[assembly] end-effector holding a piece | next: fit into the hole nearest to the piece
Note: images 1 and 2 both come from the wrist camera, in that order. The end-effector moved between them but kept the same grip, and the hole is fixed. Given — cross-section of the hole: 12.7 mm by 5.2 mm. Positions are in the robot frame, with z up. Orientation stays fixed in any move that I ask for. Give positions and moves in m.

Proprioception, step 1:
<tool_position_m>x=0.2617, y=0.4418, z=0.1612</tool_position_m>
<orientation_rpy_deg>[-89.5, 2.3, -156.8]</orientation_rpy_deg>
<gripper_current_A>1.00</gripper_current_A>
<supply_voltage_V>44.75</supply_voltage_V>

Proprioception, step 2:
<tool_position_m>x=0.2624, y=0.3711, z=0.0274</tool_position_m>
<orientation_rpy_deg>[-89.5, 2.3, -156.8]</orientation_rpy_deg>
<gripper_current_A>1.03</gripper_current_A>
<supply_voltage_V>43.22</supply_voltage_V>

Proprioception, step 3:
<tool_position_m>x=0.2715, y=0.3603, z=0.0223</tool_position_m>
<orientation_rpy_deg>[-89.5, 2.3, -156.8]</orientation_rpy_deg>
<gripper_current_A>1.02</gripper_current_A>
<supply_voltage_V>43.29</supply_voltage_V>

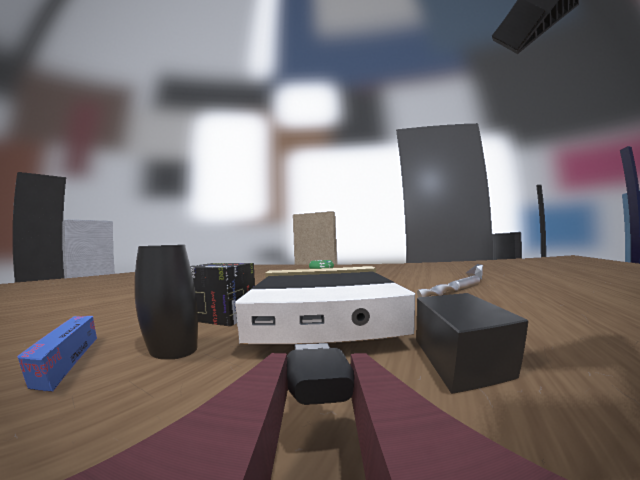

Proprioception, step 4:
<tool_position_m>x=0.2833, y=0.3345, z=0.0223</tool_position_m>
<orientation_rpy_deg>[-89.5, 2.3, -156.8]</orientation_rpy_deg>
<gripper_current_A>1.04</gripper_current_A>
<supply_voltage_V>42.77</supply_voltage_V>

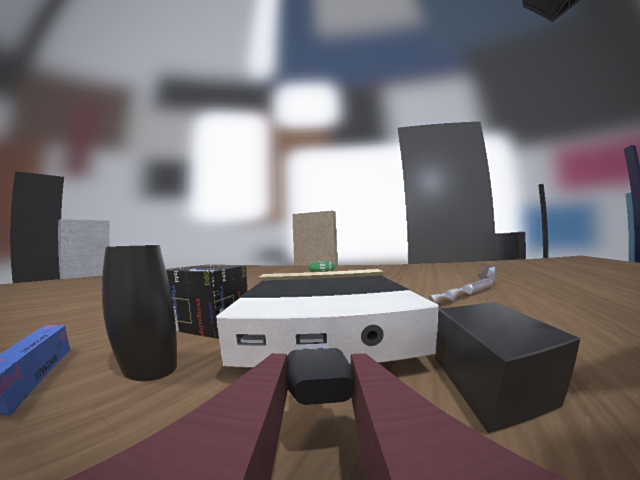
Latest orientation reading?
[-89.5, 2.3, -156.8]
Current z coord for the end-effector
0.0223
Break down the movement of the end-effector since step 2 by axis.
x=0.0209, y=-0.0366, z=-0.0051
